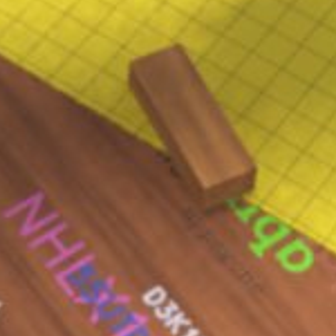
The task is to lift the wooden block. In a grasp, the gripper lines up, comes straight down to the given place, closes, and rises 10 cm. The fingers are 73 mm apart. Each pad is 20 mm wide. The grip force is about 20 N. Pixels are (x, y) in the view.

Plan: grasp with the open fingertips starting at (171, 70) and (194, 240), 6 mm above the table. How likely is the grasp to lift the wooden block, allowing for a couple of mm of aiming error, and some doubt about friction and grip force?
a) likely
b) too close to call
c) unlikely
c
